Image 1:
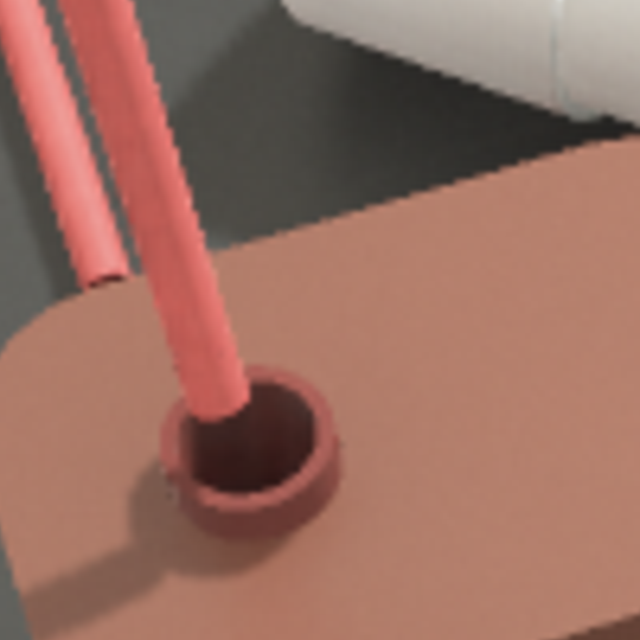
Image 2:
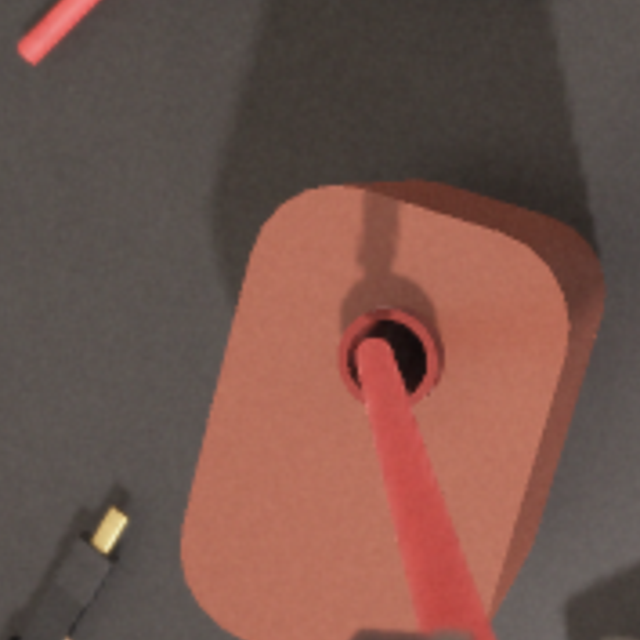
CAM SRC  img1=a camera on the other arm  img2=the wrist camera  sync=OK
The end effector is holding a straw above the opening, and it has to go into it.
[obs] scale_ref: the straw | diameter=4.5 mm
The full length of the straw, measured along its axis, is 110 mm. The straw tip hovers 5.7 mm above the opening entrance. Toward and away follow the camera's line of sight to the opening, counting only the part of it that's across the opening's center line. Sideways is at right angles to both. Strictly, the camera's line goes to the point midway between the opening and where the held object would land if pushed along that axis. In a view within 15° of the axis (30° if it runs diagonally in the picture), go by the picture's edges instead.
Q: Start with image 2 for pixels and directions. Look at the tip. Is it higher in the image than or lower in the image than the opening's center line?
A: Higher
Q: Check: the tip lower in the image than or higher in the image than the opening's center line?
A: Higher
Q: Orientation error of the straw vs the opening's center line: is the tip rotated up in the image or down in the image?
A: Up
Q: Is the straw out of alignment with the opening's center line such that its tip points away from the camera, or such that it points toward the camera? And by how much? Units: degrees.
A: Away, 14 degrees
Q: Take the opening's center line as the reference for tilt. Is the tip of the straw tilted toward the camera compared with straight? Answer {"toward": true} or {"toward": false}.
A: {"toward": false}
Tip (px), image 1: (218, 400)
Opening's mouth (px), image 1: (247, 436)
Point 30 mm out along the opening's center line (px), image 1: (175, 173)
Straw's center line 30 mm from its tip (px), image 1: (104, 35)
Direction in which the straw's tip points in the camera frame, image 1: [0.13, 0.76, 0.64]
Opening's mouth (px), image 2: (386, 360)
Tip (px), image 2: (374, 356)
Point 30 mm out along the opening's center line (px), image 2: (310, 403)
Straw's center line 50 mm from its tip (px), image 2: (413, 494)
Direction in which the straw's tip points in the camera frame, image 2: [-0.22, -0.06, 0.97]
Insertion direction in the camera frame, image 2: [0.11, 0.02, 0.99]
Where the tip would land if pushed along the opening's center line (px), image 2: (386, 349)
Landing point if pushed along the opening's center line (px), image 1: (231, 446)
